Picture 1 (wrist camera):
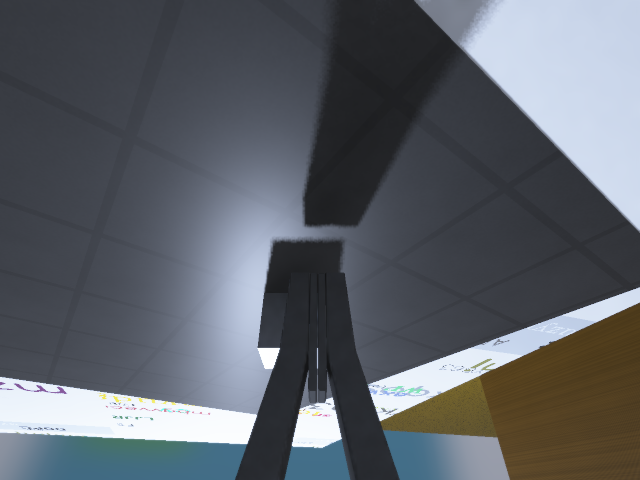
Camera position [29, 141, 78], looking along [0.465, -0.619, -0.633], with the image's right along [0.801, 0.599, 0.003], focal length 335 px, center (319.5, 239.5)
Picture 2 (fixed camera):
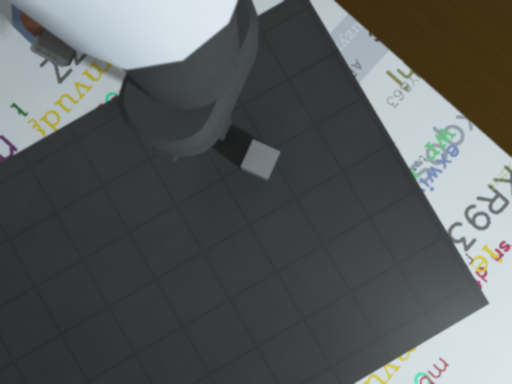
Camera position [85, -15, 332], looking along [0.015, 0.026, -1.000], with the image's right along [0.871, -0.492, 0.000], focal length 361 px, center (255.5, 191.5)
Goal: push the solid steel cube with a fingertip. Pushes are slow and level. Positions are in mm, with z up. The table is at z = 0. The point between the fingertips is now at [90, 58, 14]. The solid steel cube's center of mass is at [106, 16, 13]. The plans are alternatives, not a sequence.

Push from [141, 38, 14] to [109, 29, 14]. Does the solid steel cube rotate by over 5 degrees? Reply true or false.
true

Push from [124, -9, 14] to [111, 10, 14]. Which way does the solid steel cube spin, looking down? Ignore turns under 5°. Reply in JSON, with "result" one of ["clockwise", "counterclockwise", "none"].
{"result": "none"}

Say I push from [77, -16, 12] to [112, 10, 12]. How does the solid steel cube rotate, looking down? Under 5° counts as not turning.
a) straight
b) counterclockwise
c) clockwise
b

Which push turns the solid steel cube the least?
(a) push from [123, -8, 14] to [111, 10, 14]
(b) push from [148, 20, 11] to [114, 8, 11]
(a)
